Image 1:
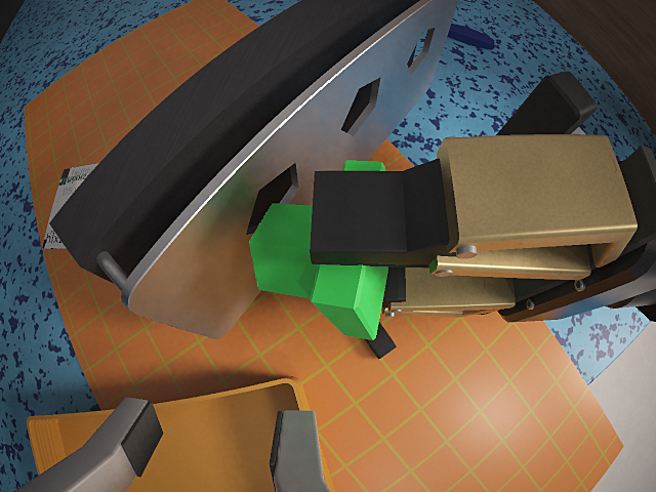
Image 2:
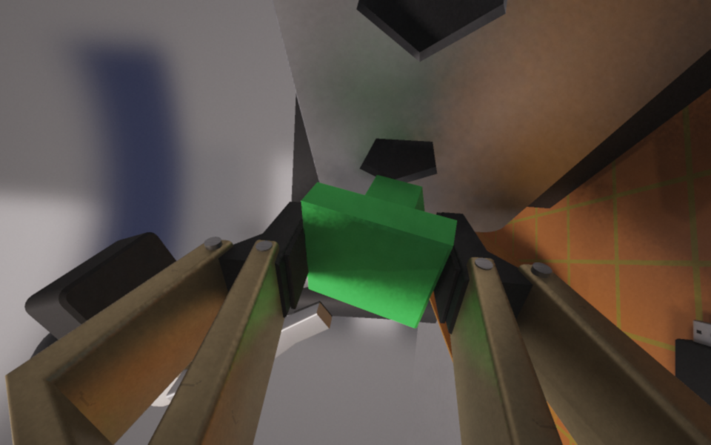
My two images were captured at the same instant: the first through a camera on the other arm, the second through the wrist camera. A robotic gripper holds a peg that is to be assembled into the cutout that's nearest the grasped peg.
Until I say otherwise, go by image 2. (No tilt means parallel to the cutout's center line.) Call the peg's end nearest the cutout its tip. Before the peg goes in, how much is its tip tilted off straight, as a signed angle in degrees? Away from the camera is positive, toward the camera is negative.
+25°
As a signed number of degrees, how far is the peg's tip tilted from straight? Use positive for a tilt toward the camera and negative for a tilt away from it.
-25°
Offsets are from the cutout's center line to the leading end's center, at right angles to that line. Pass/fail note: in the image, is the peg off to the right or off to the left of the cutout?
Off to the left
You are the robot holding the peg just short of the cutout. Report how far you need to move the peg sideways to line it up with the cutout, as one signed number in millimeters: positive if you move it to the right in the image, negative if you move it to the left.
+1.4 mm
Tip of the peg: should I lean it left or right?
Left.
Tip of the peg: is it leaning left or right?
Right.
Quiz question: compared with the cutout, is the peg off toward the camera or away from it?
Away from it
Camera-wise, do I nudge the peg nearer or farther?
nearer
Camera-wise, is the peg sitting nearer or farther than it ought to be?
farther
